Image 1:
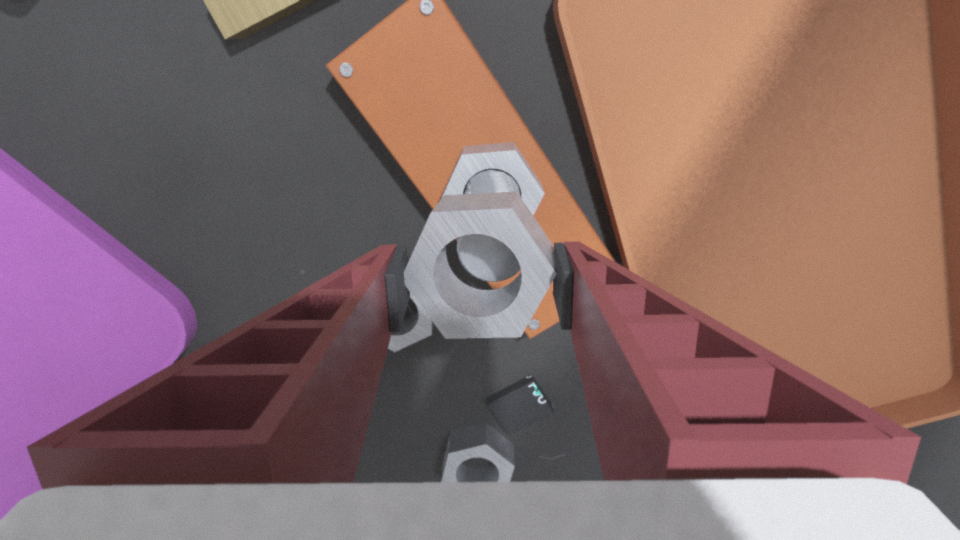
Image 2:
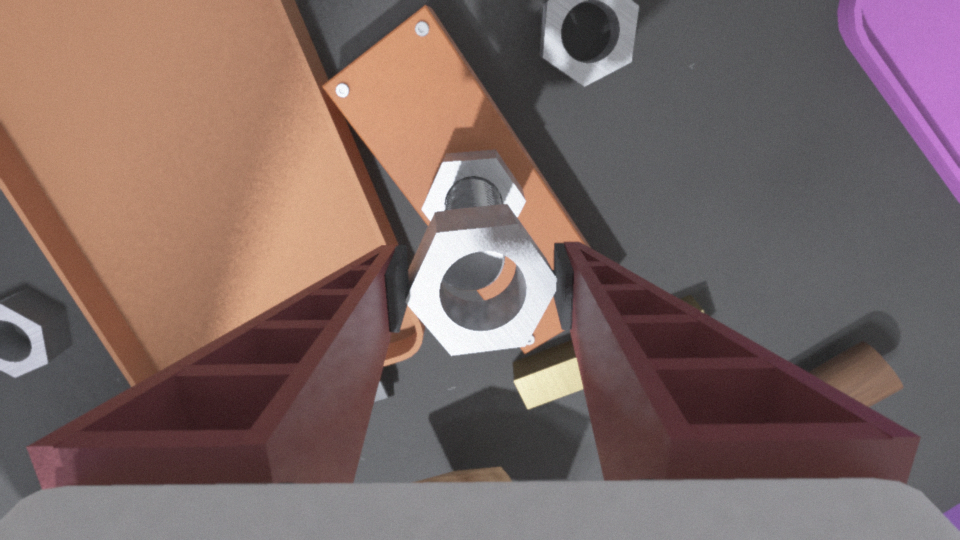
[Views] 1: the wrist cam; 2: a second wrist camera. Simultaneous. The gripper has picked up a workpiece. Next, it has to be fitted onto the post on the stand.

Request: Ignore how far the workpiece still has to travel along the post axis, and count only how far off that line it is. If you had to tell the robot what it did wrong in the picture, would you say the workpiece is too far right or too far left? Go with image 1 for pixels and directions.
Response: I'd say it's too far left.
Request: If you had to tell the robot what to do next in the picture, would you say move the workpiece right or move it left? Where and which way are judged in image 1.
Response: I'd say move it right.
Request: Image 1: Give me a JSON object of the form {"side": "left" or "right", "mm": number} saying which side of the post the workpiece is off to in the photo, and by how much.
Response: {"side": "left", "mm": 2}
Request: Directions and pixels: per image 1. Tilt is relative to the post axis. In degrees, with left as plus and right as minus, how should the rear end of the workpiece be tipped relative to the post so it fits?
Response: -6°
